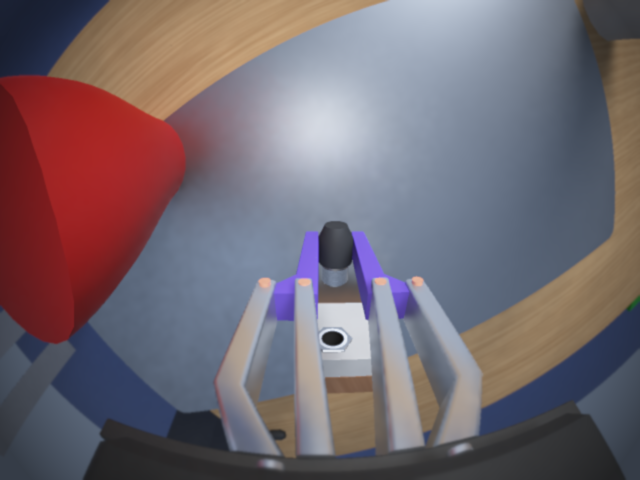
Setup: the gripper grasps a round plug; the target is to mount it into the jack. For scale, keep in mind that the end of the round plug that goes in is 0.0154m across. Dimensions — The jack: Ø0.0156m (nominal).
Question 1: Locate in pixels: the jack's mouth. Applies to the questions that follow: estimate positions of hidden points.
(332, 338)
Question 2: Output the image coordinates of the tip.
(334, 281)
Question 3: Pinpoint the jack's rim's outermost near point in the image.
(332, 346)
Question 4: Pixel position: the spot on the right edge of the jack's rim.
(344, 338)
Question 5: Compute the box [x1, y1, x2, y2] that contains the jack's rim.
[321, 330, 344, 346]
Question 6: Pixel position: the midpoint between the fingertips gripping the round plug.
(334, 242)
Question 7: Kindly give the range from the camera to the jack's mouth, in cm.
18.8 cm
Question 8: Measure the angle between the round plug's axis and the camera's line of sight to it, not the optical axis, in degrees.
57°
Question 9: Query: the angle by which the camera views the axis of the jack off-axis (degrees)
46°
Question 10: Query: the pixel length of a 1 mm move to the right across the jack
1.5
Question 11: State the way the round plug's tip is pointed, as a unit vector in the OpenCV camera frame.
[0.00, 0.91, 0.40]
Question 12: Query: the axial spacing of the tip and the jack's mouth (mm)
44.8 mm
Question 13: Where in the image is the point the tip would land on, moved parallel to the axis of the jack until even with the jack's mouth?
(332, 337)
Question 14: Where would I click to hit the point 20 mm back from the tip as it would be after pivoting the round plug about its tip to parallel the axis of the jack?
(335, 251)
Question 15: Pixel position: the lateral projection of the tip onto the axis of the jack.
(334, 282)
